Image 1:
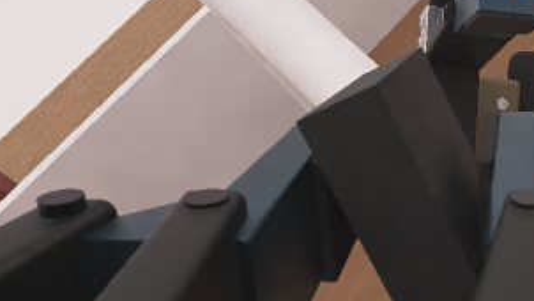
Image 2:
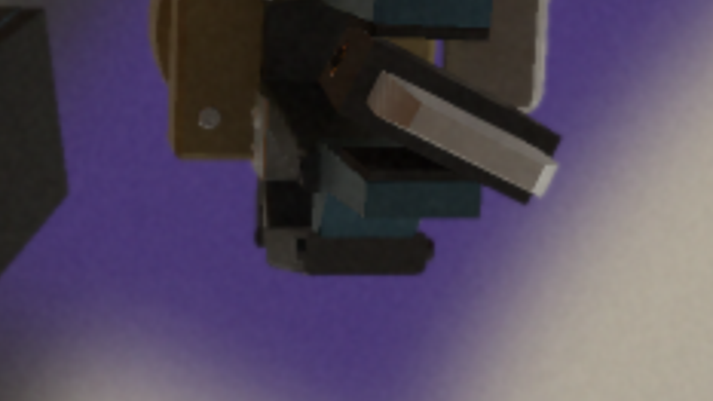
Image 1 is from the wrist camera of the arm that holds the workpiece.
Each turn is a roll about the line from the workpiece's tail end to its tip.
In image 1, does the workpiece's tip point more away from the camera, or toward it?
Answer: away
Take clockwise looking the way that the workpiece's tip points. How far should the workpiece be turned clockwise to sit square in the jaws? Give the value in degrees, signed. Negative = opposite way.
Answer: 24.8
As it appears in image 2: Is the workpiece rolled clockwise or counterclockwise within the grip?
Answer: clockwise
